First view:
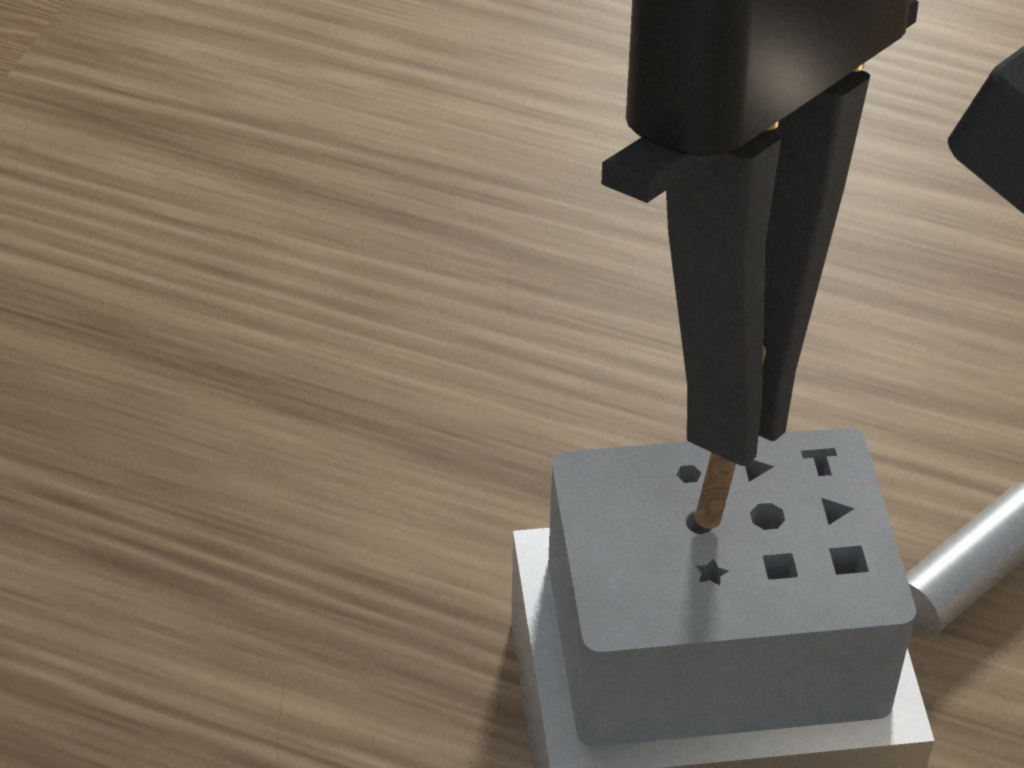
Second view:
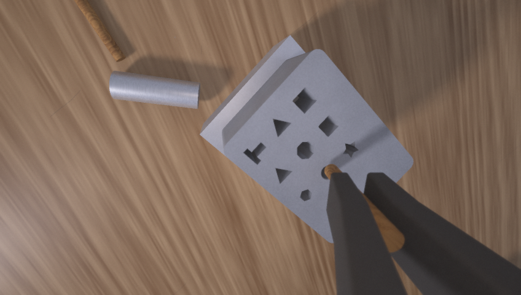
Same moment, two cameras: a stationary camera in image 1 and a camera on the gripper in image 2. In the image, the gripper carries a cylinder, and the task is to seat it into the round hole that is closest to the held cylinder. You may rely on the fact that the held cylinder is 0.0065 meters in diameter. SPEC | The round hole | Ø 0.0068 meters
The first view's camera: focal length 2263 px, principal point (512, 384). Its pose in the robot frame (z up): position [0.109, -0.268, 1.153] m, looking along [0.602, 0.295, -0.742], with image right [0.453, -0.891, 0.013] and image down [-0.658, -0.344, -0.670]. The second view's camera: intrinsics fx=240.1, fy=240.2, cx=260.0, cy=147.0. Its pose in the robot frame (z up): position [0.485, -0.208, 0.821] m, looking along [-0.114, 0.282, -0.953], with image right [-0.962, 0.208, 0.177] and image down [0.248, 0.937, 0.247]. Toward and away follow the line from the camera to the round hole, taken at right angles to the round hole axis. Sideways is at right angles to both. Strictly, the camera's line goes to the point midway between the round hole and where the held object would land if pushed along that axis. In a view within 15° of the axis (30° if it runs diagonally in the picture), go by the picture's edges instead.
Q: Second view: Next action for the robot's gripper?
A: Swing the cylinder's tail end 6° toward the top of the picture and 8° further from the camera, pivoting on its tip. Move the cylinder 0.002 m toward the bottom of the picture and 0.001 m further from the camera. Then guide it straight in.

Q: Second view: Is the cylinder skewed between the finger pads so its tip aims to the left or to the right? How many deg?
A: 0°
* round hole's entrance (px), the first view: (699, 522)
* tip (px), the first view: (707, 519)
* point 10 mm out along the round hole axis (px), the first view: (703, 496)
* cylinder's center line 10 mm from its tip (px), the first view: (715, 489)
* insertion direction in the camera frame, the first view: [-0.01, 0.67, 0.74]
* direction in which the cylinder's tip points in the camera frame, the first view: [-0.13, 0.76, 0.64]
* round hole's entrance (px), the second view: (328, 172)
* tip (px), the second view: (331, 170)
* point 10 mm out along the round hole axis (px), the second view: (338, 180)
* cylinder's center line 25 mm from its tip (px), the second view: (350, 192)
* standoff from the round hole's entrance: 0.003 m
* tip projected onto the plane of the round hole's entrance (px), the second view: (328, 168)
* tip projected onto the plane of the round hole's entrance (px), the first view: (706, 526)

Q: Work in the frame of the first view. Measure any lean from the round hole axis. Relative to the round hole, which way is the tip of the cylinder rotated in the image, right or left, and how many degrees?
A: Left, 6 degrees

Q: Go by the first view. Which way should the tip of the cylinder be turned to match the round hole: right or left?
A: Right
